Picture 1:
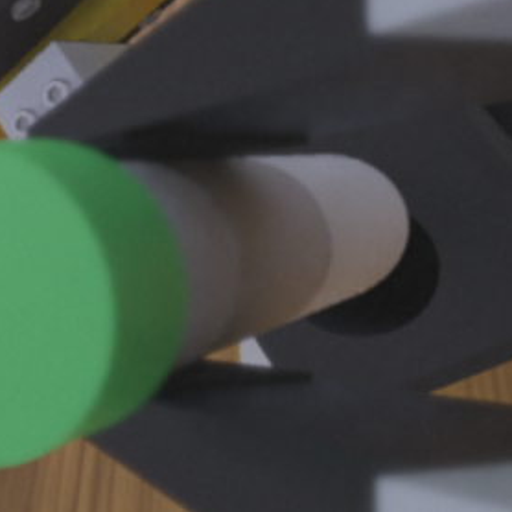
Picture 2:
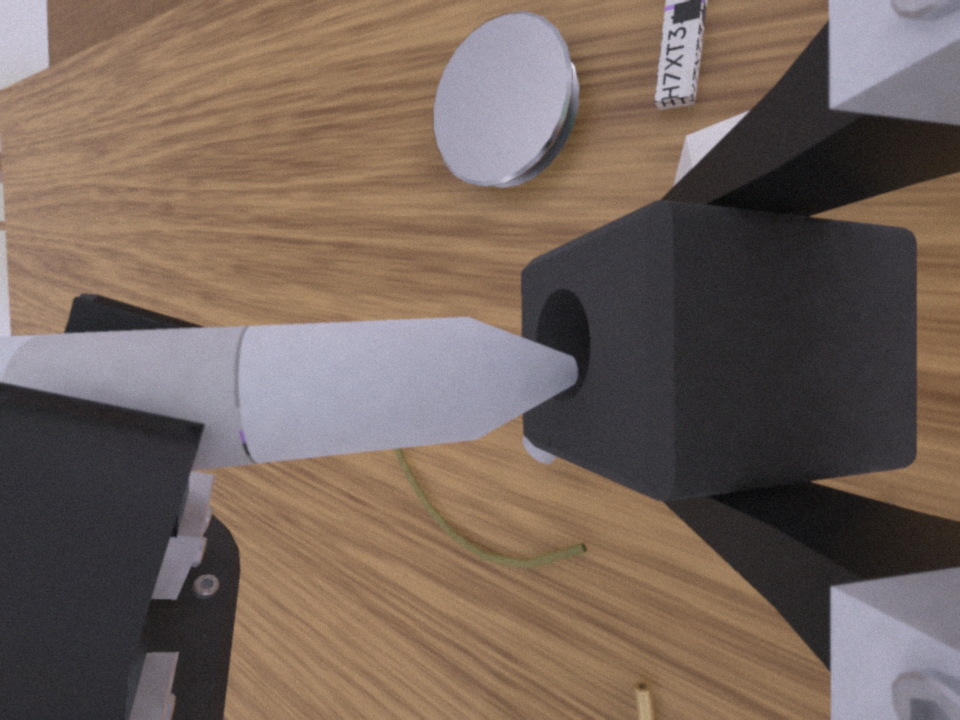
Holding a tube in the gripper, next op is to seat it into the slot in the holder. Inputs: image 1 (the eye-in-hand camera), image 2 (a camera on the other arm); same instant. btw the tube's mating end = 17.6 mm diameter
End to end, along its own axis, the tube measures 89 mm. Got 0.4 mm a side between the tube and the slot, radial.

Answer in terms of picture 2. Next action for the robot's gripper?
Swing the tube's rear end 3 deg up in the image and 5 deg towards the camera, pivoting on its tip. Shift the tube 3.9 mm up in the image and 5.2 mm away from the camera. Then slide it straight in.

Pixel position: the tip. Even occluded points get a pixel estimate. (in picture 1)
x=356, y=220

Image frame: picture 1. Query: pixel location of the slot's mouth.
x=354, y=269

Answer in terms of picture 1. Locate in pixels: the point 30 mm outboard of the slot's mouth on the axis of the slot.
x=251, y=284

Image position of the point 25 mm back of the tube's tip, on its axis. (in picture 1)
x=291, y=234

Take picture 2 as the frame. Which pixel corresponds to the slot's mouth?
x=560, y=345

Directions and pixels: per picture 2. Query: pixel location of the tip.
x=571, y=370

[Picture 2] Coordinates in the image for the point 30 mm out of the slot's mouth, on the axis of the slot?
x=371, y=346

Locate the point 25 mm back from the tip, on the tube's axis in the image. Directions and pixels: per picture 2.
x=405, y=382

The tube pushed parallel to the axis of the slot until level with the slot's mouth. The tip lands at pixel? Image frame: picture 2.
x=576, y=370

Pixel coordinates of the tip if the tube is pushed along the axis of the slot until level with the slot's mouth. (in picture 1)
x=359, y=220

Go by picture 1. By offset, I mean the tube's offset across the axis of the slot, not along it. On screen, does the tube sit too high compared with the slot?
Yes
